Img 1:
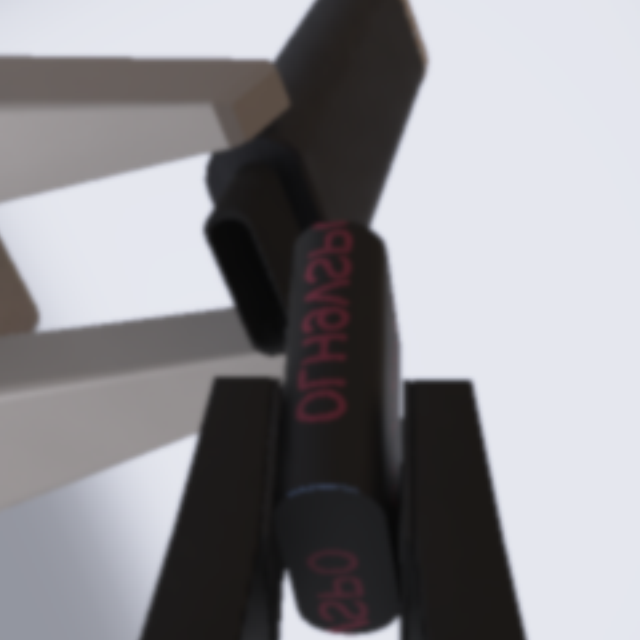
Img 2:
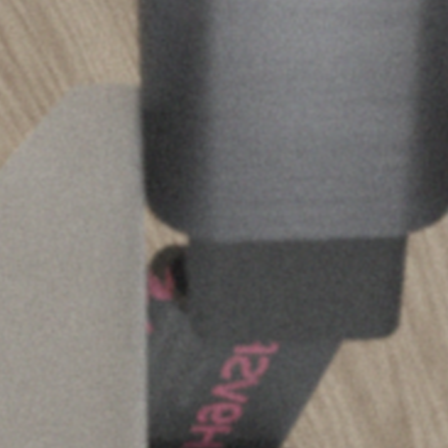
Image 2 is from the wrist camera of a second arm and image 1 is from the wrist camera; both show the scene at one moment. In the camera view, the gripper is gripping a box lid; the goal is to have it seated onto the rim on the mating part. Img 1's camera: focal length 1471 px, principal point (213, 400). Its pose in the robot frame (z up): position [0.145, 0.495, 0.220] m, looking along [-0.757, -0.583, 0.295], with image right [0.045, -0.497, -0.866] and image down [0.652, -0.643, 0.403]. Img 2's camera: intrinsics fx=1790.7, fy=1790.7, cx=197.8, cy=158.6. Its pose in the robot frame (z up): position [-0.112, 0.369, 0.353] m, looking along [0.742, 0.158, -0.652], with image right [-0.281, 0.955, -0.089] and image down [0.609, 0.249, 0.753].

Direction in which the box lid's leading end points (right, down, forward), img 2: [0.34, -0.72, -0.61]

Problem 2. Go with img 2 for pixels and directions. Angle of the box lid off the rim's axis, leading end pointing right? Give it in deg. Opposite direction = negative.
20

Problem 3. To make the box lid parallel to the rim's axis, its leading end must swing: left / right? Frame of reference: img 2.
Left
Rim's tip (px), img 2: (294, 319)

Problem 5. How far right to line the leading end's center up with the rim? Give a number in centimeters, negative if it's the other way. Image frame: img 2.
0.3

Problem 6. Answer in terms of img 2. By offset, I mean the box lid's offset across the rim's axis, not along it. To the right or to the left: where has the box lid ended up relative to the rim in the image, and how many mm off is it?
To the left, 3 mm
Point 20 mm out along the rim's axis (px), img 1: (209, 366)

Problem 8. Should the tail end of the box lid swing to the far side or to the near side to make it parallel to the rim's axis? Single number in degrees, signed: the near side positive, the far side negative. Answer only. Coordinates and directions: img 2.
-2
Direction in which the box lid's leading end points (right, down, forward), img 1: [0.09, -0.74, 0.66]
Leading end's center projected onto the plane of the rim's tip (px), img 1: (358, 271)

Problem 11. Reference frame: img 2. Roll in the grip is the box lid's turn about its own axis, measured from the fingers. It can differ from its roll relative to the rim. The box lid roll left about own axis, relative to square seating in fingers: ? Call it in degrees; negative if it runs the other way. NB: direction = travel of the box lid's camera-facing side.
7
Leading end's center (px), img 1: (348, 300)

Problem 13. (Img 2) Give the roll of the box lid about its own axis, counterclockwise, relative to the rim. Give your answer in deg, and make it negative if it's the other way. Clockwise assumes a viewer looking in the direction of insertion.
-15
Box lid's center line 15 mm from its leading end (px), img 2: (207, 381)
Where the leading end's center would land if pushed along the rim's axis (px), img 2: (261, 224)

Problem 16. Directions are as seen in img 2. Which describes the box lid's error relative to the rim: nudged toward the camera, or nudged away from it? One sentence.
It's nudged away from the camera.

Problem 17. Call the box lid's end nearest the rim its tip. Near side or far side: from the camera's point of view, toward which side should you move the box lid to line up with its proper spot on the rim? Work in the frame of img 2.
Near side
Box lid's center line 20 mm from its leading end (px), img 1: (343, 444)
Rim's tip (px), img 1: (250, 284)
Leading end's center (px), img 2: (260, 280)
